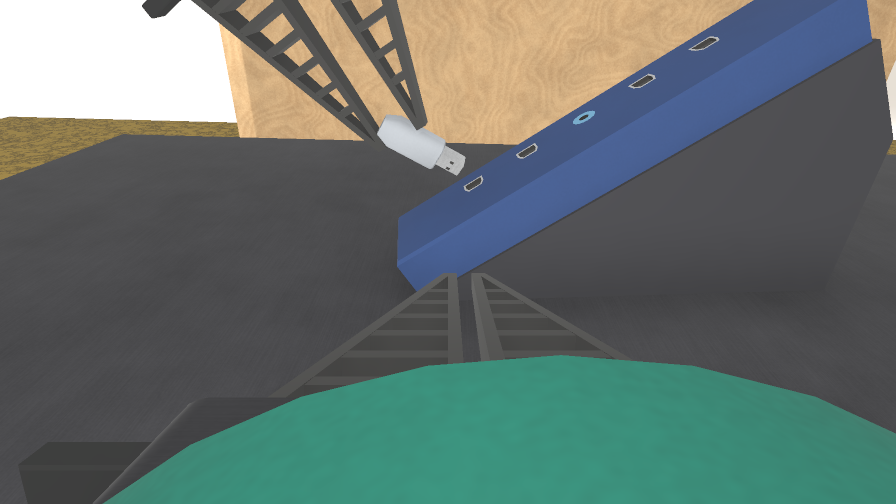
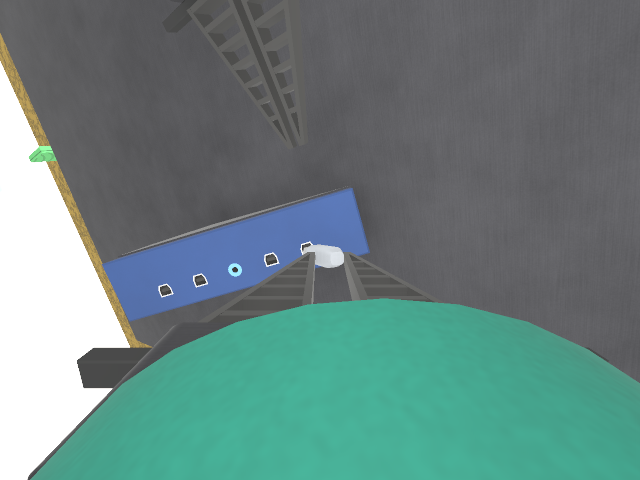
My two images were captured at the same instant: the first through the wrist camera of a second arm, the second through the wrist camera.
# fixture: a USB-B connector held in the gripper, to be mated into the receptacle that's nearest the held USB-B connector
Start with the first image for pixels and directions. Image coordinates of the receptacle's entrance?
(473, 184)

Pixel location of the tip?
(460, 167)

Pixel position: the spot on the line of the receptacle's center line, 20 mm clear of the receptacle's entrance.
(451, 149)

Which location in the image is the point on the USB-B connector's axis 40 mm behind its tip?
(382, 124)

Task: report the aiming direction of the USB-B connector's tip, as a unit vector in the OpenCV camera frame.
[0.86, 0.41, 0.29]

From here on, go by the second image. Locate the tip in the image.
(308, 252)

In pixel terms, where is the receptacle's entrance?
(307, 248)

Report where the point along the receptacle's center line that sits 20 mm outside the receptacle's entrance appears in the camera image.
(305, 255)

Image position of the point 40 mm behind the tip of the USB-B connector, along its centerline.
(337, 258)

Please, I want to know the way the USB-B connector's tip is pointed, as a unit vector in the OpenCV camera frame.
[-0.45, -0.05, 0.89]

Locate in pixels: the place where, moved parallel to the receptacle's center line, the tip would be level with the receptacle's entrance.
(308, 248)

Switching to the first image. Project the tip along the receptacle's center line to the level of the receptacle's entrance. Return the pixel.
(472, 185)

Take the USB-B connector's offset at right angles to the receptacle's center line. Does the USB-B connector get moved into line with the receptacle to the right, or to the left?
right

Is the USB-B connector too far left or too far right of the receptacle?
left

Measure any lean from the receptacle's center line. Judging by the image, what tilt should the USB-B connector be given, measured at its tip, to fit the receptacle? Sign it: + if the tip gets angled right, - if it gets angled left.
-28°

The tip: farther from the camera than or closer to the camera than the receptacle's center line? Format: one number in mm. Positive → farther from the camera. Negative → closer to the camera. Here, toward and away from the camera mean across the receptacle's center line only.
0
